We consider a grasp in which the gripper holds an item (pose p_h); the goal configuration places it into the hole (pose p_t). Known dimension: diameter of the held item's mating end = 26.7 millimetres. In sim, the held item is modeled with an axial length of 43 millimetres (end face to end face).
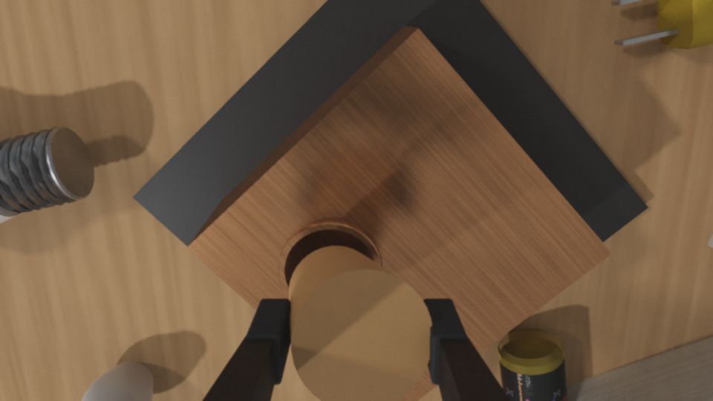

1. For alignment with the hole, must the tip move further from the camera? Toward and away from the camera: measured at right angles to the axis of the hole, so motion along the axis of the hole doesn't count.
yes

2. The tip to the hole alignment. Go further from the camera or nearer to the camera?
further

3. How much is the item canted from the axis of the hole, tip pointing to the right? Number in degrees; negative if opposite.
-8.4

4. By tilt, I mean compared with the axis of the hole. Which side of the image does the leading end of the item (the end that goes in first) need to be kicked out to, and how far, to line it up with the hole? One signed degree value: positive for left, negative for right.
-8.4°

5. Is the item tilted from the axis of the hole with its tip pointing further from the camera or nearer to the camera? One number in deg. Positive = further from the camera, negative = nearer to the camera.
15.3

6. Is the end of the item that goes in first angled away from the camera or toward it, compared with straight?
away

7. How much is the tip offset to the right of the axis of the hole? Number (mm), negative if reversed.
1.9

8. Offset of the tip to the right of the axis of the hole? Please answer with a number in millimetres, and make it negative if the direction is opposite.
1.9

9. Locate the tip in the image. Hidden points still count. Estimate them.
x=335, y=291

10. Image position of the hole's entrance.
x=330, y=272

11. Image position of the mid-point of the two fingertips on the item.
x=356, y=319

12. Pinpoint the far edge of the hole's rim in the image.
x=326, y=312

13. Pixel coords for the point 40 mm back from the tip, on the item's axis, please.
x=361, y=336

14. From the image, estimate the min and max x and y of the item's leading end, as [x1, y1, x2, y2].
[289, 246, 379, 336]

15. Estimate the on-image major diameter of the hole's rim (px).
91 px

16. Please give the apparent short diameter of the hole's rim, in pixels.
83 px

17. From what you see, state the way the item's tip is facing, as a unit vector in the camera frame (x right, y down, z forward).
[-0.17, -0.07, 0.98]

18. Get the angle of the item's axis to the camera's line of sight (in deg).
15.1°

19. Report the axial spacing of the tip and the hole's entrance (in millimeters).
14.3 mm

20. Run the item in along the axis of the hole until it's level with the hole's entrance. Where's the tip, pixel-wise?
x=336, y=268

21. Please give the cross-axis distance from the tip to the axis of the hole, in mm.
2.3 mm
